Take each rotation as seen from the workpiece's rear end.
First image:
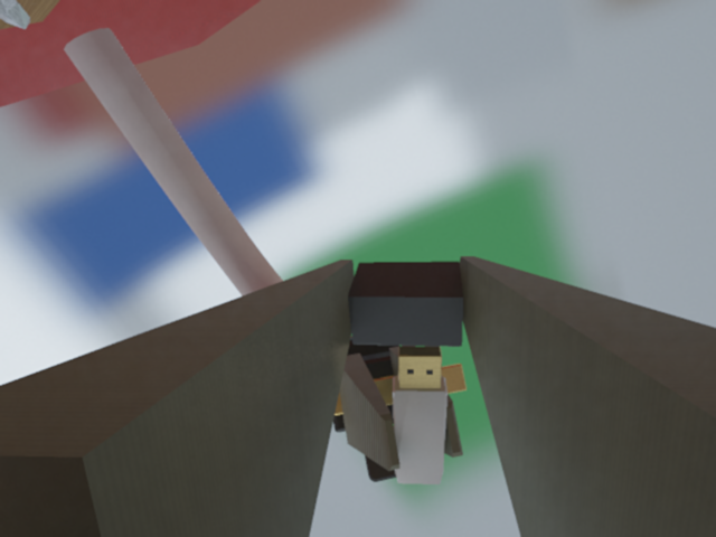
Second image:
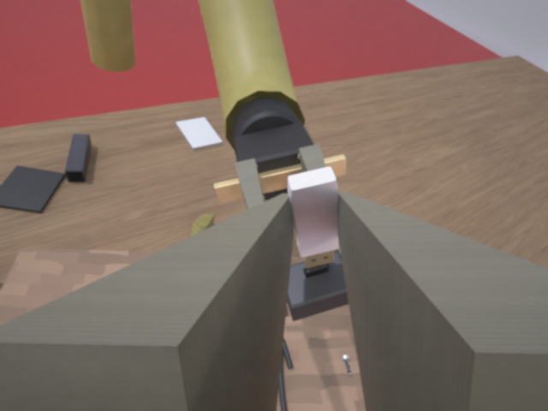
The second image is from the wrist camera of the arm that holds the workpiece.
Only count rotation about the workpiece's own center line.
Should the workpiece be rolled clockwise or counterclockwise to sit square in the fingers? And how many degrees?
Clockwise, 13.2 deg
